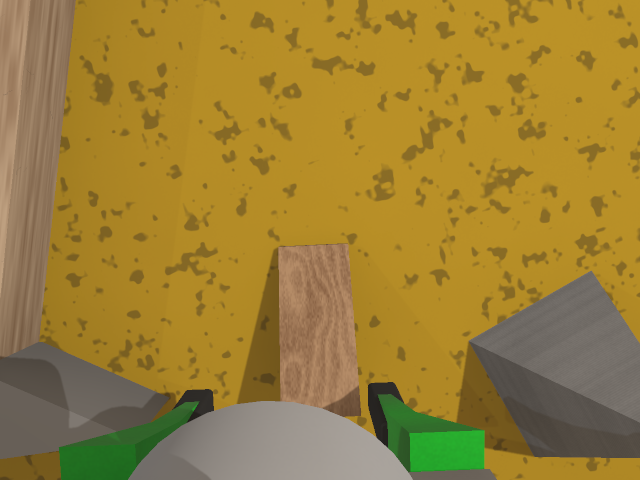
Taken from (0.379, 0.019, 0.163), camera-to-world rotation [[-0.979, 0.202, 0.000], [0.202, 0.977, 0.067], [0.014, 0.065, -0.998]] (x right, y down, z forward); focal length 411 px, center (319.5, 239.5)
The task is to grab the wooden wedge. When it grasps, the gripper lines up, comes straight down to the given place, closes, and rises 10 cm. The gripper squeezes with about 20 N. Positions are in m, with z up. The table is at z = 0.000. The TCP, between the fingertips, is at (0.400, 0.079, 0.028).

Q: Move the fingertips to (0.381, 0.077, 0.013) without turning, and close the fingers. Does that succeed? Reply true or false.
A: true
